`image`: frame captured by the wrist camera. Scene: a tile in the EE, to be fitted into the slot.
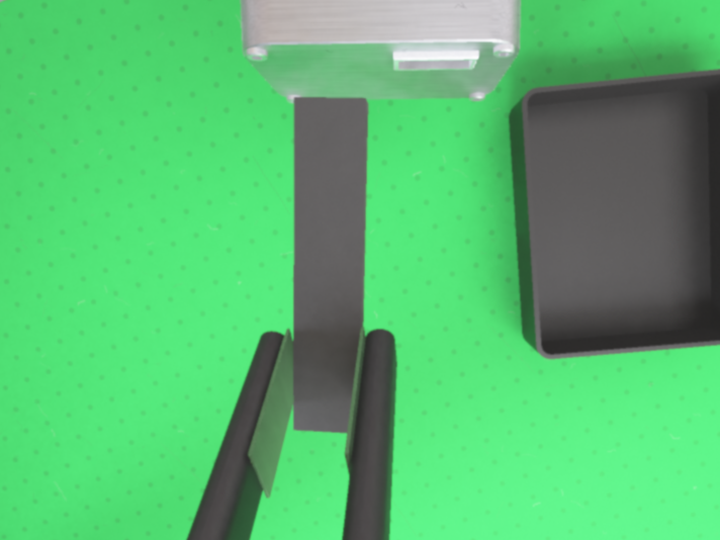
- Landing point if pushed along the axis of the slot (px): (330,50)
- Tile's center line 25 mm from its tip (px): (330,190)
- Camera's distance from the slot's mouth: 16.2 cm
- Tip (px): (331,99)
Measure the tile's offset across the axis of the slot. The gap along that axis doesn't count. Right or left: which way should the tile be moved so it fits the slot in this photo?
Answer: right
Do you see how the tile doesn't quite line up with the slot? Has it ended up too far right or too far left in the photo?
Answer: It's ended up too far left.
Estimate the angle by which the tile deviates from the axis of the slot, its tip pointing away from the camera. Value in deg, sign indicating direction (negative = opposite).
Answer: -1
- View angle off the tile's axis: 77°
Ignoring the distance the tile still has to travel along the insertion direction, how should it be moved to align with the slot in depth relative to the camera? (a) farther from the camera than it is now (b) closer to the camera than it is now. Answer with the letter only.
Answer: a
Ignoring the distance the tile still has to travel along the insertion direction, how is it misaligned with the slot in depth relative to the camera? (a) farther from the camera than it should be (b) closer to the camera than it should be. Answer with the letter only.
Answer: b
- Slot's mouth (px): (434,64)
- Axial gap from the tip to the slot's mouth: 13 mm
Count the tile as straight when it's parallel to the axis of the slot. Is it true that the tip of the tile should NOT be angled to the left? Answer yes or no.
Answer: no
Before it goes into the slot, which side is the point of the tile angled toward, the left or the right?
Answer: It's angled toward the right.
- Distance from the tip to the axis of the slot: 32 mm
